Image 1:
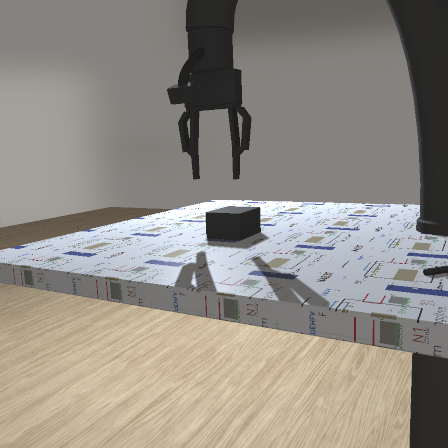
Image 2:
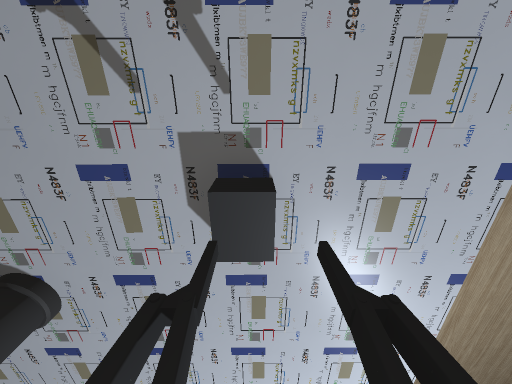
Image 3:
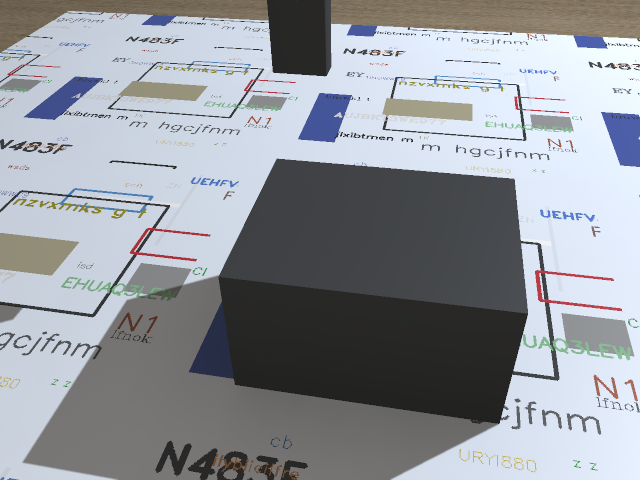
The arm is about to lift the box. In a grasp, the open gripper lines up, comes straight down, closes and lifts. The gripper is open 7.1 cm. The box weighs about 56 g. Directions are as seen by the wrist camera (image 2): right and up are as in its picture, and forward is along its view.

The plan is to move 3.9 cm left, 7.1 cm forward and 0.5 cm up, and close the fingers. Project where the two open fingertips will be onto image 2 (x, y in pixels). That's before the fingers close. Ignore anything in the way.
[194, 224] and [261, 224]

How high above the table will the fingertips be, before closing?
2.9 cm

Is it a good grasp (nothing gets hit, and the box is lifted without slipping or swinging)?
No
